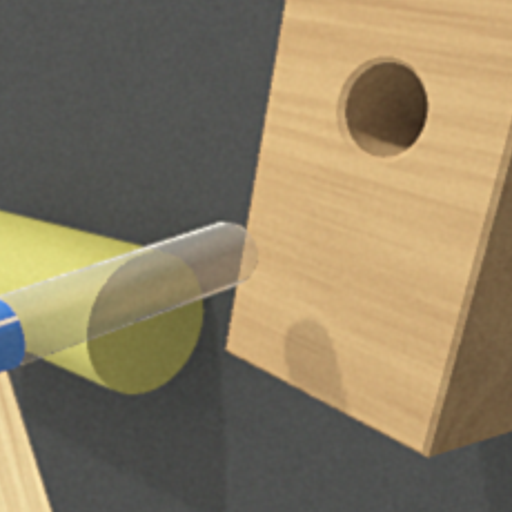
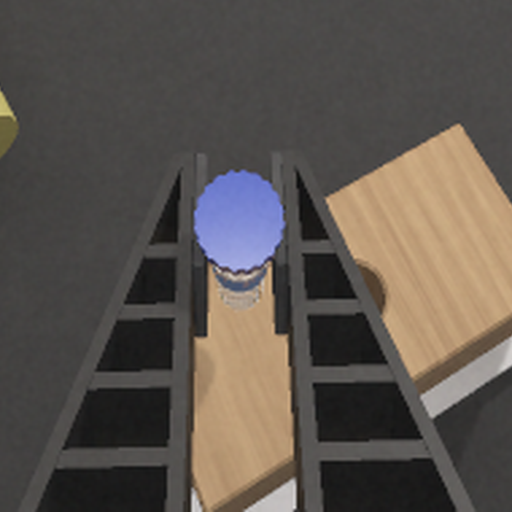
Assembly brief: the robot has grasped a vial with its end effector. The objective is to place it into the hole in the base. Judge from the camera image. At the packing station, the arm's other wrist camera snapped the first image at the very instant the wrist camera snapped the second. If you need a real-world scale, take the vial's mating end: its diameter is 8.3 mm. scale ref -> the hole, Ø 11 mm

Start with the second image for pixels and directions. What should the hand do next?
Tilt the vial's tail end 7° up in the image, pivoting on its leading end. Move the vial 21.4 mm right. Then push it straight in.
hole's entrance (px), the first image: (380,110)
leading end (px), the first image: (233,252)
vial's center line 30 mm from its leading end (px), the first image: (57,313)
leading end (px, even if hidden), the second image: (240,284)
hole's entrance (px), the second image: (355,295)
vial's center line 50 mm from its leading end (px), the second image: (239,249)
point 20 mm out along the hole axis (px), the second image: (366,267)
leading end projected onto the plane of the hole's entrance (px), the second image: (240,297)
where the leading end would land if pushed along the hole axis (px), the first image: (288,241)
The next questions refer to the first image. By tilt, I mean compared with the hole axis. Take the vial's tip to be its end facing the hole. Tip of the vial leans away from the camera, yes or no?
Yes
